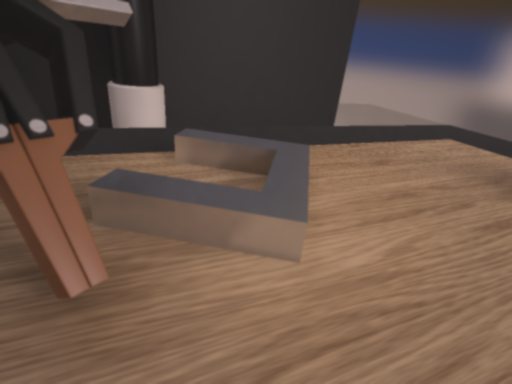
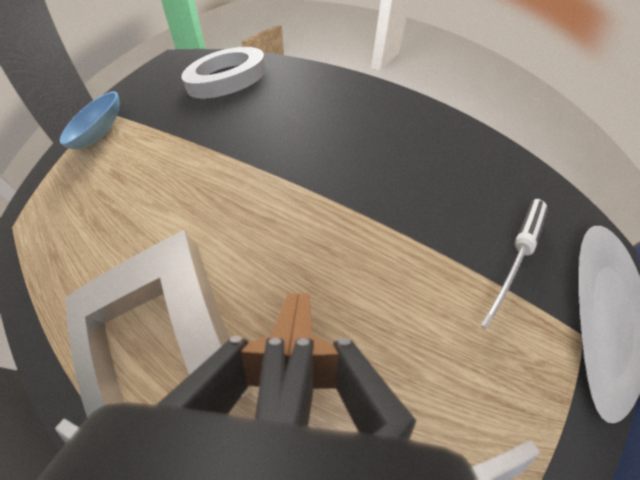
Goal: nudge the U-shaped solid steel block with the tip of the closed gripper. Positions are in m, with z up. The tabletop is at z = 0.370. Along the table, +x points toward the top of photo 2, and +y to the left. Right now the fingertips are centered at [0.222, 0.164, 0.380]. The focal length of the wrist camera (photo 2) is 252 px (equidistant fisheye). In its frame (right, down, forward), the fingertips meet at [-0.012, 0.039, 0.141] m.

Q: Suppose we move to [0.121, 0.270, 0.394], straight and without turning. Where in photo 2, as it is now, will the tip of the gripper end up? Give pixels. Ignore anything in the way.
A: [125, 443]

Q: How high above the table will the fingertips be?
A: 0.024 m

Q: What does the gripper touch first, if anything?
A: The U-shaped solid steel block

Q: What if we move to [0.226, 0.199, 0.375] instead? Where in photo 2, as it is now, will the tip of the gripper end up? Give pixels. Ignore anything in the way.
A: [244, 301]

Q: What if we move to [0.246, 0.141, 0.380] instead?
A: [337, 269]

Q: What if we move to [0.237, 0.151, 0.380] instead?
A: [322, 284]
